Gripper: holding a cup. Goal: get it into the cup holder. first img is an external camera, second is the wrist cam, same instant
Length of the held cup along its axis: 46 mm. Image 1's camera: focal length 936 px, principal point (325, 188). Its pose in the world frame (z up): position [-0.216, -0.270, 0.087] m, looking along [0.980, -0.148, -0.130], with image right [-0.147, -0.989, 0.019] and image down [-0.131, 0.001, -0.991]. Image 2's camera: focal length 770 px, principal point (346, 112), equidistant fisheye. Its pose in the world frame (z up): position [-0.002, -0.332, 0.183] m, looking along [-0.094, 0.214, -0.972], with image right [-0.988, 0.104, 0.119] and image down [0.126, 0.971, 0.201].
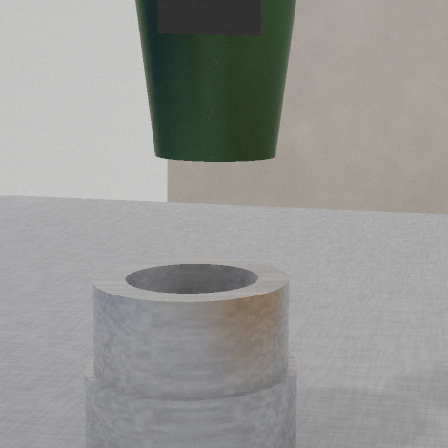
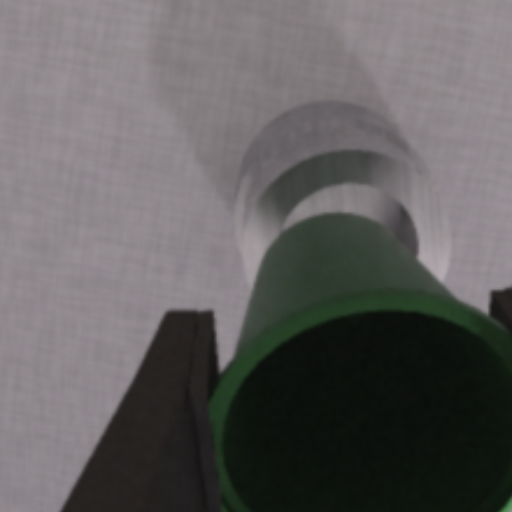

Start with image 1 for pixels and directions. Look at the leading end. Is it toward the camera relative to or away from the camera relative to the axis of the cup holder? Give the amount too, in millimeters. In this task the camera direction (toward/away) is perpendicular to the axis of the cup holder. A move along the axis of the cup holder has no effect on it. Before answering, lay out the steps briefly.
Image 1: leading end at (215, 155), cup holder at (192, 277)
Image 2: leading end at (335, 287), cup holder at (348, 252)
Let g be the gap along the axis, d the offset away from image 1's camera, and s the offset to the right in image 1
s ≈ 5.1 mm
In image 1 it looks 26.8 mm out along the axis: 0.97 g + 0.22 d = 26.8
In image 2 it looks -3.9 mm across the axis (right is positive): -0.98 d + 0.2 s = -3.9
Solving: g = 26.5 mm, d = 5.0 mm
=> 5.0 mm away
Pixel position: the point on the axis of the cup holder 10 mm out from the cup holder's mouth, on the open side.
(192, 232)
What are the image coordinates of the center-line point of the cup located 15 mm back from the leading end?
(216, 87)
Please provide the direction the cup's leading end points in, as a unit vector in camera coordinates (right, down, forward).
[-0.02, 0.99, 0.13]
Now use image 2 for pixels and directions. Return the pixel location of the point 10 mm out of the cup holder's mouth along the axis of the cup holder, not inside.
(354, 272)
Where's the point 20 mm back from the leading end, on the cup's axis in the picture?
(350, 344)
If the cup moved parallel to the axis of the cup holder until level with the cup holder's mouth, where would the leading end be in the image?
(321, 231)
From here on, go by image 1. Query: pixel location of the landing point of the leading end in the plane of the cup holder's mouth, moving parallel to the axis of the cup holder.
(215, 272)
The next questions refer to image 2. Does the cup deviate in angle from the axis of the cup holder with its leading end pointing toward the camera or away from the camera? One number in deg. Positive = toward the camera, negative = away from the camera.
0
